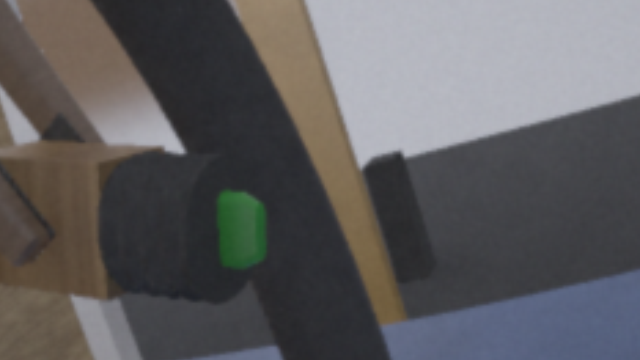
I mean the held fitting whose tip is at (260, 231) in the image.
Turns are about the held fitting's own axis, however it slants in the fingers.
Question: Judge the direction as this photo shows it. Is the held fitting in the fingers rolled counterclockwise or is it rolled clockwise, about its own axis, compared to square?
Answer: clockwise
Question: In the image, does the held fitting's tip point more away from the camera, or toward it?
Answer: toward
